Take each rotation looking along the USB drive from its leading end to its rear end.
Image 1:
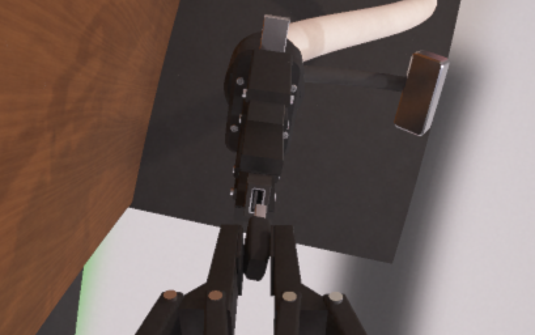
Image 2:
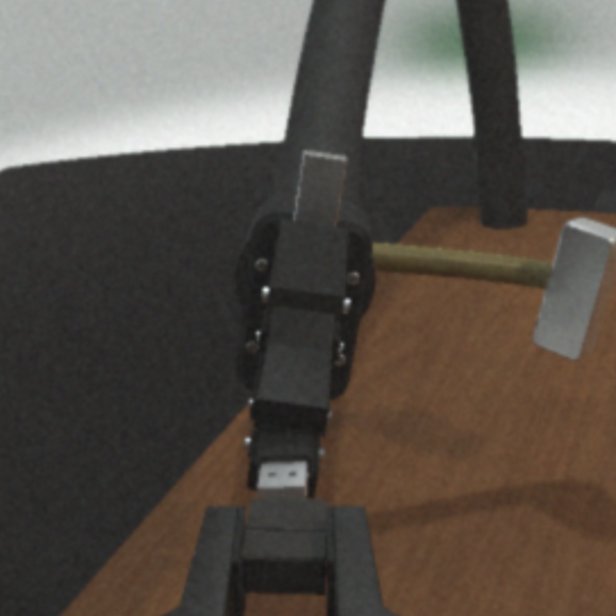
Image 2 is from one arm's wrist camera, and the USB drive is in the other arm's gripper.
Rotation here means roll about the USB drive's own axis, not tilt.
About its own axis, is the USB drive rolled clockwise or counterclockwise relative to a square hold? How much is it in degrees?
Counterclockwise, 11.7°
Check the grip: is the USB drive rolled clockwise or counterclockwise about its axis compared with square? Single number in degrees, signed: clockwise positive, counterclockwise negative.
-11.7
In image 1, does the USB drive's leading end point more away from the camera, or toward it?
Away
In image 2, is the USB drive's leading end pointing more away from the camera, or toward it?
Toward
